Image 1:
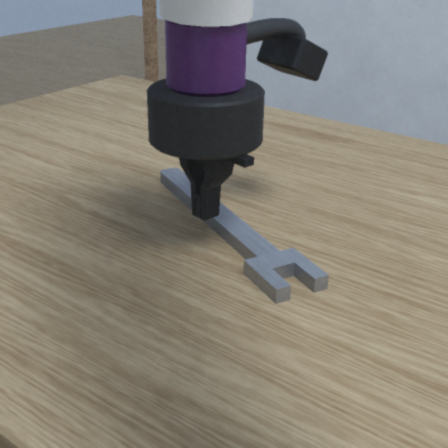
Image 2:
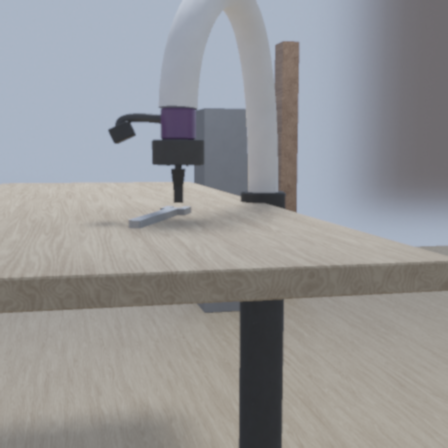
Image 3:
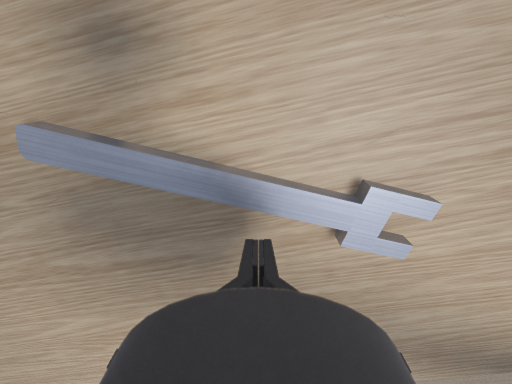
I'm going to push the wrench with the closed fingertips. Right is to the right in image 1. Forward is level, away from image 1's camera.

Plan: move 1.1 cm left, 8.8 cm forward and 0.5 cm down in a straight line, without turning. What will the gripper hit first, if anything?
Nothing
